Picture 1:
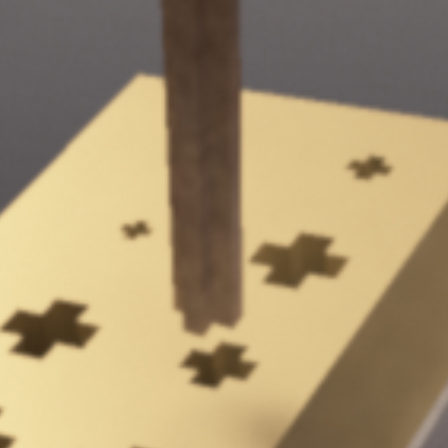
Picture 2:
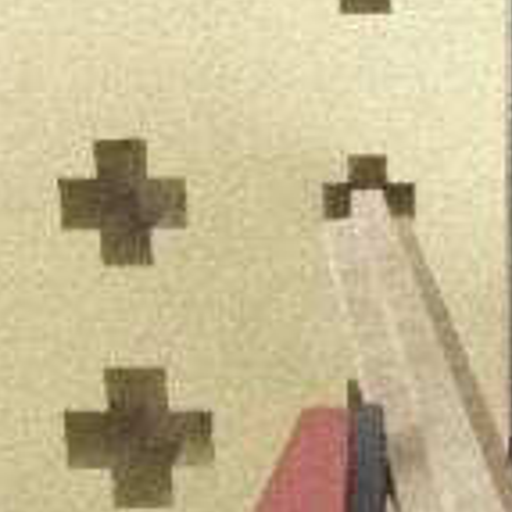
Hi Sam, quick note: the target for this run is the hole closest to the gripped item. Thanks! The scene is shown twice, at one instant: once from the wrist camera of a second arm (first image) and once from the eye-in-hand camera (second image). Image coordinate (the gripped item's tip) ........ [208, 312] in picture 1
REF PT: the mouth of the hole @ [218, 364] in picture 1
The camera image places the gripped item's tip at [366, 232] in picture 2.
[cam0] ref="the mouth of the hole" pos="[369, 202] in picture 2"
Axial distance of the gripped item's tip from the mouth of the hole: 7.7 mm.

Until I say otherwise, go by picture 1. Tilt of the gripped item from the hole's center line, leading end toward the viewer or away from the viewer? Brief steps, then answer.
Leading end at [208, 312]
30 mm back along its center line: [202, 90]
If it were straight, that would be at [179, 65]
The difference has a component of 24.2 px toward the viewer
At about 4.84 px/mm, that's 24.2 / 4.84 = 5.0 mm
Its tail end leans asin(5.0 / 30) = 10° that way, so its leading end points away from the viewer
Answer: Away
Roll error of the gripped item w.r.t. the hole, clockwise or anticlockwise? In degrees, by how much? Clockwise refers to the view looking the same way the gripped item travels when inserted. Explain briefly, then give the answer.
Across its leading end, its midline runs from [178, 303] to [238, 322]
Matched to the hole, that would run from [178, 303] to [238, 322]
So it's rolled about 0°
Answer: 0 degrees
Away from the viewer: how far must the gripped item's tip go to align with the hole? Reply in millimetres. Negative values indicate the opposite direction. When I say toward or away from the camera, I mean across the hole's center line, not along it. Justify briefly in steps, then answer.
Leading end at [208, 312], hole at [218, 364]
Gap along the axis ≈ 7.7 mm
Pushed straight in, it lands at [214, 371]
Its miss has a component of 5.9 px toward the viewer
Scale that way ≈ 5.38 px/mm
Offset = 5.9 / 5.38 = 1.1 mm
Answer: 1.1
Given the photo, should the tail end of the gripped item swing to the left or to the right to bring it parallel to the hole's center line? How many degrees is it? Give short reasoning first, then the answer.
Leading end at [208, 312]
30 mm back along its center line: [202, 90]
If it were straight, that would be at [179, 65]
The difference has a component of 20.1 px to the right
At about 10.12 px/mm, that's 20.1 / 10.12 = 2.0 mm
Its tail end leans asin(2.0 / 30) = 4° that way, so its leading end points to the left
Answer: Left, 4 degrees
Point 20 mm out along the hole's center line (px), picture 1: [200, 209]
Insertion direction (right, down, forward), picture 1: [0.11, 0.82, 0.56]
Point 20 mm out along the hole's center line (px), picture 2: [357, 246]
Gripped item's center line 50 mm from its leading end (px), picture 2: [448, 477]
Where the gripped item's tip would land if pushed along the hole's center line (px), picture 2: [370, 216]
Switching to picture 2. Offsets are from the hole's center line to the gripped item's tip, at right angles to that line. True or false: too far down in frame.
True
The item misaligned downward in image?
Yes
